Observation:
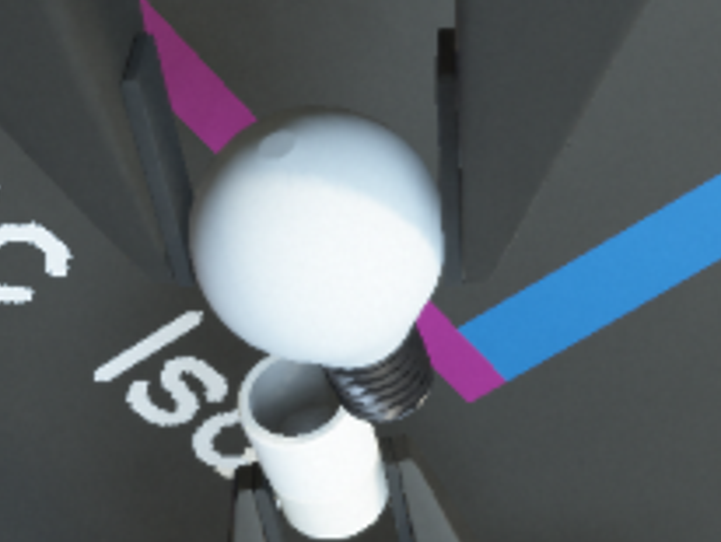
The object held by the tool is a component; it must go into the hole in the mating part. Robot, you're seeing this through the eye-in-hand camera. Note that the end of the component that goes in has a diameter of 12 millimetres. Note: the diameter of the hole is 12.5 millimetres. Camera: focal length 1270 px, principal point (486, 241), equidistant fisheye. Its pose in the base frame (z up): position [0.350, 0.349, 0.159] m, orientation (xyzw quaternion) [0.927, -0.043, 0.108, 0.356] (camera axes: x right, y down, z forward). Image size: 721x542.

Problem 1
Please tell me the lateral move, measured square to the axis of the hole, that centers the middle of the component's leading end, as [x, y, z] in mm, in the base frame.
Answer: [-11.5, -0.6, -7.2]
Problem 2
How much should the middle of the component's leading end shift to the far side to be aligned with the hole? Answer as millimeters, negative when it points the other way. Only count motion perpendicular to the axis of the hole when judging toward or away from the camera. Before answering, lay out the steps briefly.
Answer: Leading end at (386, 384), hole at (296, 394)
Gap along the axis ≈ 7.6 mm
Pushed straight in, it lands at (396, 418)
Its miss has a component of 54.4 px to the near side
Scale that way ≈ 6.61 px/mm
Offset = 54.4 / 6.61 = 8.2 mm
Answer: 8.2
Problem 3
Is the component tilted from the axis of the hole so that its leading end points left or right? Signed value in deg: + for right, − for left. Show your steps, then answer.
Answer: Leading end at (386, 384)
30 mm back along its center line: (309, 216)
If it were straight, that would be at (339, 215)
The difference has a component of 28.9 px left
At about 10.02 px/mm, that's 28.9 / 10.02 = 2.9 mm
Its back end leans asin(2.9 / 30) = 6° that way, so its leading end points right
Answer: 6
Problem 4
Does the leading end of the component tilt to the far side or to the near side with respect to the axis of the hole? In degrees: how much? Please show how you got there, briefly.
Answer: If it were straight, the component would be seen about 35° from end-on
It's seen about 38° from end-on
Its back end leans 38 - 35 = 3° to the far side, so its leading end points to the near side
Answer: 3° to the near side
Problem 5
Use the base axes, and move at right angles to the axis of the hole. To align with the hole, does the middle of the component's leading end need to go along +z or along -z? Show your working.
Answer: Move right ≈ -10.8 mm, along [0.99, 0.13, -0.09]
Move to the far side ≈ 8.2 mm, along [-0.10, 0.10, -0.99]
z: -10.8 × -0.09 + 8.2 × -0.99 = -7.1 mm
Answer: -z
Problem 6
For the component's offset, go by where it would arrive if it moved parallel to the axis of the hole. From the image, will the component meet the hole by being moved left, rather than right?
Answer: Yes
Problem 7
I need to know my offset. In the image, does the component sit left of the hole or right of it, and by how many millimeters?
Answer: Right of it, 10.8 mm
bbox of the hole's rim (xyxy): [248, 354, 344, 436]
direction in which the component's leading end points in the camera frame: [0.20, 0.64, 0.74]
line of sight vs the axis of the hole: 36°
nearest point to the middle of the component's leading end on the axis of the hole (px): (283, 360)
